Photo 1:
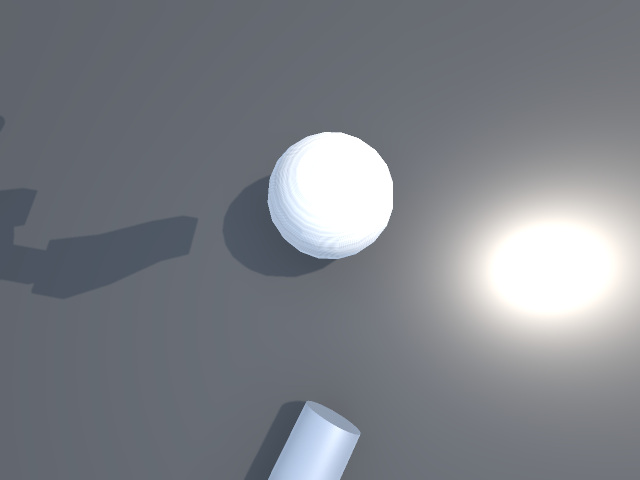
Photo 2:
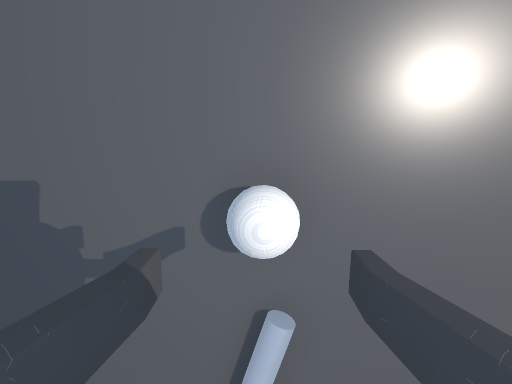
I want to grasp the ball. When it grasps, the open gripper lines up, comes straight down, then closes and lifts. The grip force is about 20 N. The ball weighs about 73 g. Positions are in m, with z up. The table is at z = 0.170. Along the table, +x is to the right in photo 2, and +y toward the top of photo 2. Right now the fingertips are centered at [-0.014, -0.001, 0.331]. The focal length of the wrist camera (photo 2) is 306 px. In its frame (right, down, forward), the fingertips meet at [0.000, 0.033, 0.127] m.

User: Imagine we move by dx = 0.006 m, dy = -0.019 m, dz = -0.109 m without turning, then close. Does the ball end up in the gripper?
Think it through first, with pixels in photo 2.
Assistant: Open fingertips: [213, 231] and [313, 232]
Their height above the table: 0.053 m
Way in: clear.
The fingers overlap it by 0.009 m from their tips.
They meet a corner or a slope.
That's too steep for friction to hold.
Answer: No
